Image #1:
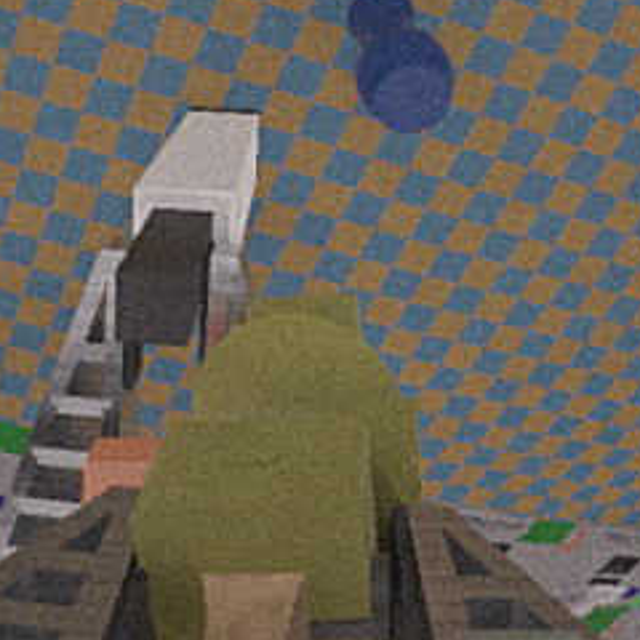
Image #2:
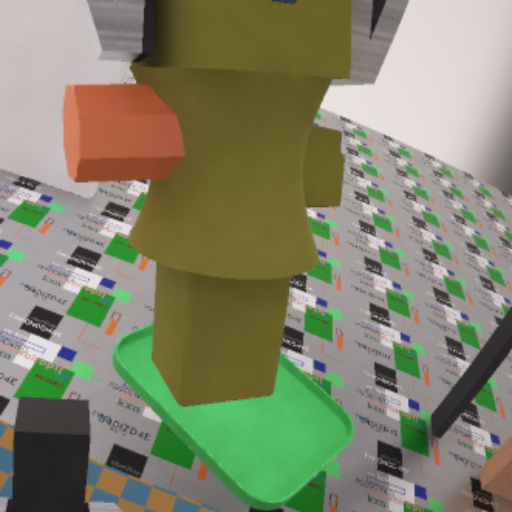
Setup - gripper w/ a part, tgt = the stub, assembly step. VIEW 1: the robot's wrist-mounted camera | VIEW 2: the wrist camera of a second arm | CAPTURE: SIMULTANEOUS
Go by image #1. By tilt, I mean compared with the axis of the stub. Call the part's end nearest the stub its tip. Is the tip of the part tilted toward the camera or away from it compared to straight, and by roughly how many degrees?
Toward the camera, 5°
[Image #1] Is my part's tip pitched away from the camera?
No.
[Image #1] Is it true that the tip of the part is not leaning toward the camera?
No
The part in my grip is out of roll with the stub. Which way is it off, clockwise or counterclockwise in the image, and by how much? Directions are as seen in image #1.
Counterclockwise, by 9°.
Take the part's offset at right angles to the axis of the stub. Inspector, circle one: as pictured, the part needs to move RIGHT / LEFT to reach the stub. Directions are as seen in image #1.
Left
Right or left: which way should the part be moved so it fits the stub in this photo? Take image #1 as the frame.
left
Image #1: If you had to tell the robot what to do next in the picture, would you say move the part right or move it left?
I'd say move it left.
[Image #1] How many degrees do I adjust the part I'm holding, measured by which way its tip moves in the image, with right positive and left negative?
-3°
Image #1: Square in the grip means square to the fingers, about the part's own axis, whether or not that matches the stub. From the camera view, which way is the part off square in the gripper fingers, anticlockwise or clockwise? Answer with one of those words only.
anticlockwise
